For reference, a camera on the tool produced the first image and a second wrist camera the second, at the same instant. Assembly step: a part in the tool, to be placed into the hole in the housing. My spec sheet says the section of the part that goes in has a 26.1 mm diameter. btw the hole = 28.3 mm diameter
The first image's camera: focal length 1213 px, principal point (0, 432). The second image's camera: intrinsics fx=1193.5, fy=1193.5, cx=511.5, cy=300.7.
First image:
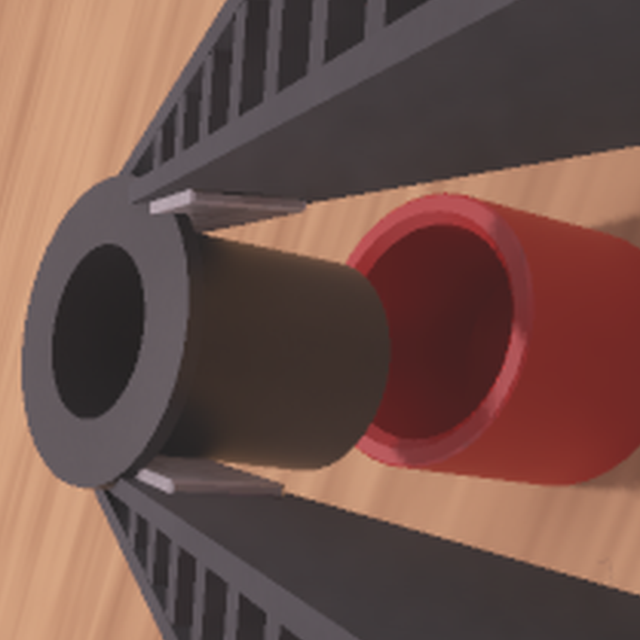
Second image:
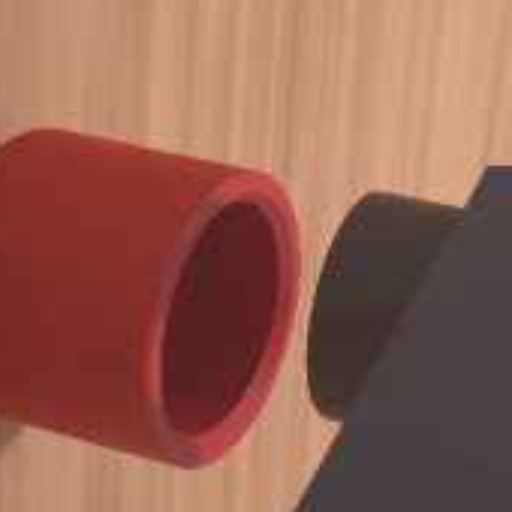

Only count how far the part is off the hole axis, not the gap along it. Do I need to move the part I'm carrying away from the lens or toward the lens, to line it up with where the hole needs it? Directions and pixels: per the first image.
I need to move it away from the lens.
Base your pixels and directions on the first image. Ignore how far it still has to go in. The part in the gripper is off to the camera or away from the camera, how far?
To the camera, 1.3 mm.
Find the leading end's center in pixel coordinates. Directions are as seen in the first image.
(312, 366)
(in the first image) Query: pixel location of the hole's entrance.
(414, 330)
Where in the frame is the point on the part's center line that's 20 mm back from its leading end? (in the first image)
(178, 344)
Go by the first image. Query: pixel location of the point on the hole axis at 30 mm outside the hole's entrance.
(228, 293)
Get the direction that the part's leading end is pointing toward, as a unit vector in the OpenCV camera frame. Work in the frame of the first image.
[0.89, 0.10, 0.44]
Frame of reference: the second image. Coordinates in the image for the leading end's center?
(358, 305)
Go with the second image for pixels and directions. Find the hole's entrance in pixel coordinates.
(233, 321)
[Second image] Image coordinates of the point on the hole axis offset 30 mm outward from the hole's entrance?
(473, 379)
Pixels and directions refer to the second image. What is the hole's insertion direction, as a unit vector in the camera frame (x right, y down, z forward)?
[-0.95, -0.22, 0.23]
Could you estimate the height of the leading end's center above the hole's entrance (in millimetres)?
16.4
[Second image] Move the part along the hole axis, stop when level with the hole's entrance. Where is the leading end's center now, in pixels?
(226, 274)
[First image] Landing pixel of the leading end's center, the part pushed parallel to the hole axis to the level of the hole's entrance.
(410, 382)
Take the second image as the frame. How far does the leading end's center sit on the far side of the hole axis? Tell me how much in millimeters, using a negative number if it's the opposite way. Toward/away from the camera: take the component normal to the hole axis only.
-4.7
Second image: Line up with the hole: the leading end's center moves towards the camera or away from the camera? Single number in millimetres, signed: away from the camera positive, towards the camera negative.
+4.7
